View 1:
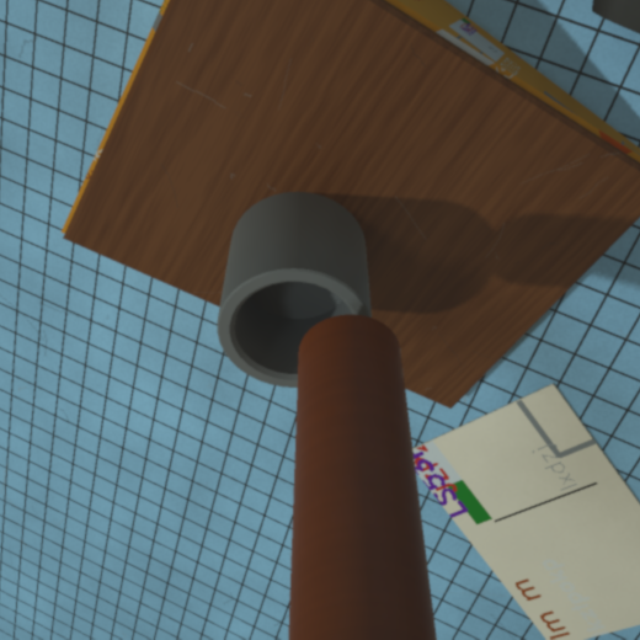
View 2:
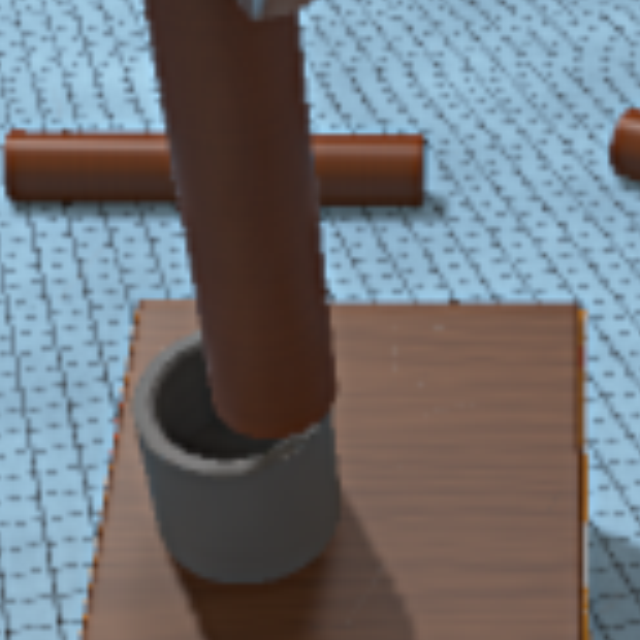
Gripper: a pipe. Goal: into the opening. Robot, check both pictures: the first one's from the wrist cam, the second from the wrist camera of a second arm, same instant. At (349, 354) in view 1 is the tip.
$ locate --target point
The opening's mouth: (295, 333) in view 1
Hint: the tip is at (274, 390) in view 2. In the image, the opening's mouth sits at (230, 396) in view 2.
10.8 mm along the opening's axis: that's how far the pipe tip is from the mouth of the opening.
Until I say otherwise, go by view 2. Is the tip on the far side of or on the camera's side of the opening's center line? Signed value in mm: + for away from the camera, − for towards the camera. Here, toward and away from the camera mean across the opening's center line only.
-9.1
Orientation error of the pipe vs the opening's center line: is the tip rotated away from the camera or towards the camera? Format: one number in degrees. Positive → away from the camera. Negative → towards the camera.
0
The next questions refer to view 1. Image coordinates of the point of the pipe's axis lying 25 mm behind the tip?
(353, 453)
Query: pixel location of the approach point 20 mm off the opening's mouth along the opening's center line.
(292, 402)
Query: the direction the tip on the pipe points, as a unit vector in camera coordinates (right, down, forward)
[-0.01, -0.62, 0.79]
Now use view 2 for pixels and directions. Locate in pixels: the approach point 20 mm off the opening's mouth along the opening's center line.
(217, 315)
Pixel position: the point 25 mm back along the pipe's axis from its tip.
(259, 282)
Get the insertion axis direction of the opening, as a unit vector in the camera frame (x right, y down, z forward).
[0.00, 0.65, 0.76]
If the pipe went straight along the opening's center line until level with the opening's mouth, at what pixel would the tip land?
(280, 432)
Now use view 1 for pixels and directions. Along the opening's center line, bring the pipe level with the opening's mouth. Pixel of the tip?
(347, 319)
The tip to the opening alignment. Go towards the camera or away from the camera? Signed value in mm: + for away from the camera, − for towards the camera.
3.8
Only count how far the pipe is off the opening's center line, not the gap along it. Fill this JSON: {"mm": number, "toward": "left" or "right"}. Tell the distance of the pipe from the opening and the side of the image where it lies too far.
{"mm": 10.9, "toward": "right"}
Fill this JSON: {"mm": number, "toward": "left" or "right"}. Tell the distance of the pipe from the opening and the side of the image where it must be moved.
{"mm": 10.9, "toward": "left"}
